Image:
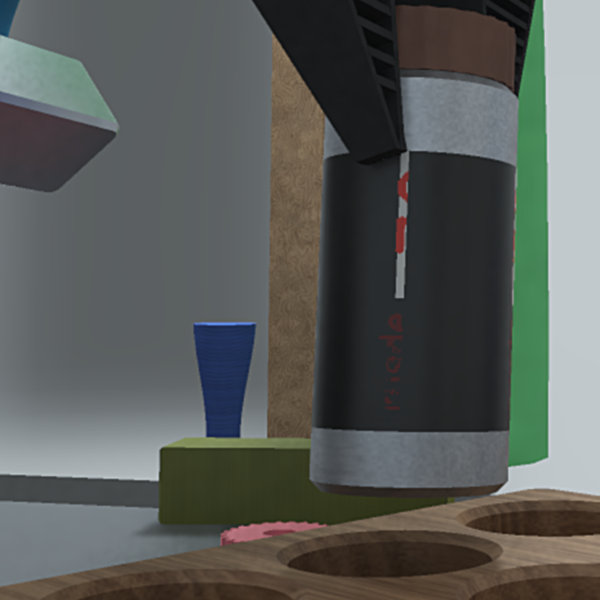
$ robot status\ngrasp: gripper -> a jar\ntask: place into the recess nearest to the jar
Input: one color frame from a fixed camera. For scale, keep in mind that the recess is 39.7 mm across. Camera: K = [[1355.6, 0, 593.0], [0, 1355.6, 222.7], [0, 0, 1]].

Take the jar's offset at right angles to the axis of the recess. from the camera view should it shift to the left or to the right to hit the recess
to the left

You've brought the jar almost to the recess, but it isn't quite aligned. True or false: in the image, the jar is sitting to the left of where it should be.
False

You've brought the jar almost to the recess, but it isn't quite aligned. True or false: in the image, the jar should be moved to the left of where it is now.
True

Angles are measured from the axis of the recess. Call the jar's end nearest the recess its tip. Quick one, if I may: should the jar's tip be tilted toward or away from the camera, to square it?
Away

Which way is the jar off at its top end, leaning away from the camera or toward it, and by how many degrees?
Away from the camera, 5°

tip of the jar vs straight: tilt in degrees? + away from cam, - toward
-5°

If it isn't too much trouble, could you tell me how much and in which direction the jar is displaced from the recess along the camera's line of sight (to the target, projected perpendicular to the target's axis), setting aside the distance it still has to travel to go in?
1.9 mm toward the camera

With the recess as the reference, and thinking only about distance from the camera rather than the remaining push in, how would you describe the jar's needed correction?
Further from the camera

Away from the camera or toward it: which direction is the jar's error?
Toward the camera.
